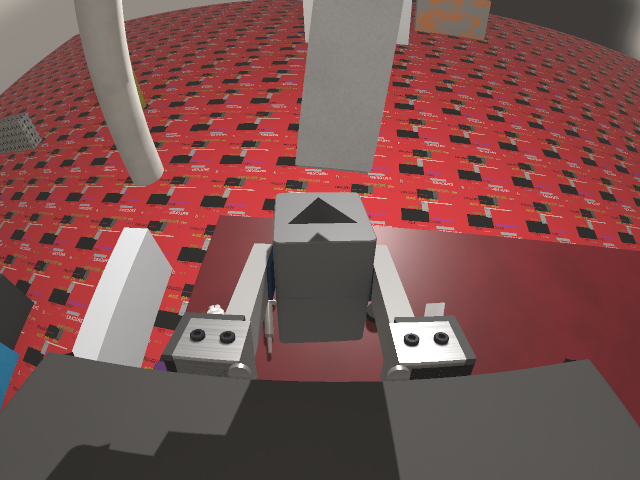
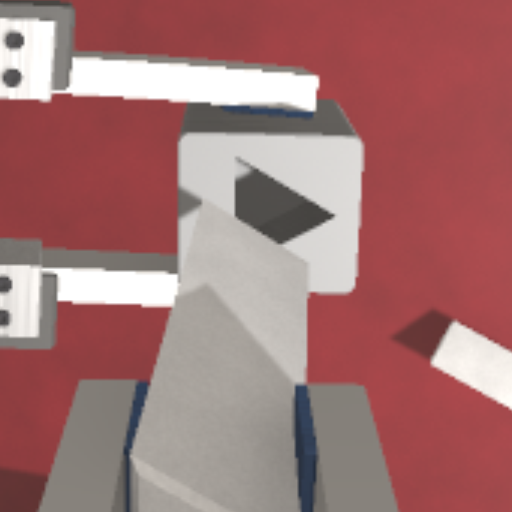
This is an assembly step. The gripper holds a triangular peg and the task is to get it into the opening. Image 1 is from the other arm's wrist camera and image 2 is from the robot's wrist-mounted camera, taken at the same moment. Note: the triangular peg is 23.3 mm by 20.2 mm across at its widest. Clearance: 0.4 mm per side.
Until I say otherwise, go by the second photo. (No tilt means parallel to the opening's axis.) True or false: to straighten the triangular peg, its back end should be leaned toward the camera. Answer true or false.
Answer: true
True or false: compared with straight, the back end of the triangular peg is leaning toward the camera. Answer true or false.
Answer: false
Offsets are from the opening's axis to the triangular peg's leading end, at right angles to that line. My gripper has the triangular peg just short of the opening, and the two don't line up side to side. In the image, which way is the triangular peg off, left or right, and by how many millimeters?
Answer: Left, 7 mm
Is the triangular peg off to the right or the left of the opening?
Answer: It's off to the left.
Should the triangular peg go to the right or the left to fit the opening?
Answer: It should go to the right.
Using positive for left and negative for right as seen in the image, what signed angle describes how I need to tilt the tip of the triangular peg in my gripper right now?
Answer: 4.7°
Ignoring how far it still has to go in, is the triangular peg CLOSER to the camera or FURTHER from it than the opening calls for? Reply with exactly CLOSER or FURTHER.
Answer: FURTHER
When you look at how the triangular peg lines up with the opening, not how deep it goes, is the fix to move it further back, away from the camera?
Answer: No
